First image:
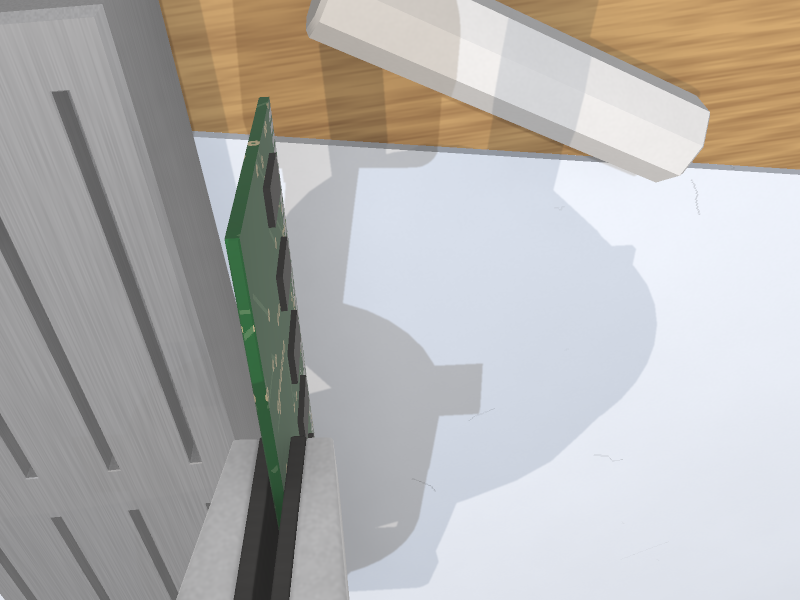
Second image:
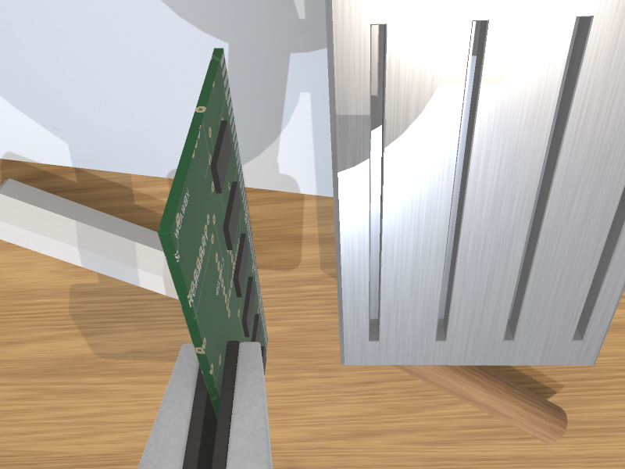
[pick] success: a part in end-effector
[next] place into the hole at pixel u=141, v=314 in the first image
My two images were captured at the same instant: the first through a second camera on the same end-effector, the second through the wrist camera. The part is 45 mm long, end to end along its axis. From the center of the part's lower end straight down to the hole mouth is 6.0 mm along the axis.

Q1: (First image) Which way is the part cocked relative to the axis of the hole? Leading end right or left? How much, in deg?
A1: Right, 2°
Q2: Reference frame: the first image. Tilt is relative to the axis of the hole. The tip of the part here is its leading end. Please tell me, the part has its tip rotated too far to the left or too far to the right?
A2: Too far to the right.
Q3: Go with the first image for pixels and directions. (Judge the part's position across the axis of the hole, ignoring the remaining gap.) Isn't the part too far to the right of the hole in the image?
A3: Yes
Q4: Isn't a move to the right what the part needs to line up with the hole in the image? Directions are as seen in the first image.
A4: No
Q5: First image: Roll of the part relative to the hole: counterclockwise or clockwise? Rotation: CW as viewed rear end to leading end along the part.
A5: Clockwise
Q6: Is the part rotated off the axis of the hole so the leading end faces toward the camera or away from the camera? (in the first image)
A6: Away
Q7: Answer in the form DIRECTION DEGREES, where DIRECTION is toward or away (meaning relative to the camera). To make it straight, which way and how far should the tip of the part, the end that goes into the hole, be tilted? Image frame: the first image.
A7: toward 6
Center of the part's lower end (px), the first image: x=296, y=330
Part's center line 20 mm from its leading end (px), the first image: x=291, y=402
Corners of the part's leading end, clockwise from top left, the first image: x=260, y=110, x=271, y=110, x=321, y=488, x=314, y=488
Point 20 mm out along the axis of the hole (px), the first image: x=119, y=392
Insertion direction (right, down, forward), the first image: [-0.07, -0.64, 0.76]
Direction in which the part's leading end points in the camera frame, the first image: [-0.07, -0.56, 0.83]
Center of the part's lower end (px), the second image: x=247, y=226
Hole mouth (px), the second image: x=375, y=215
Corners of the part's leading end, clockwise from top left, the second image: x=216, y=58, x=225, y=58, x=267, y=333, x=261, y=333
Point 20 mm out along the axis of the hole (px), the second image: x=379, y=275
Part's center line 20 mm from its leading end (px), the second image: x=235, y=296
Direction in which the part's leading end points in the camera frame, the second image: [0.05, -0.72, 0.69]
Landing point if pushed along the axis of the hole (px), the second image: x=250, y=210
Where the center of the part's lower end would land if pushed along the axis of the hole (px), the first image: x=297, y=309
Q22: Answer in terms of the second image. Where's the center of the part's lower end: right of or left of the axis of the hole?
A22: Left
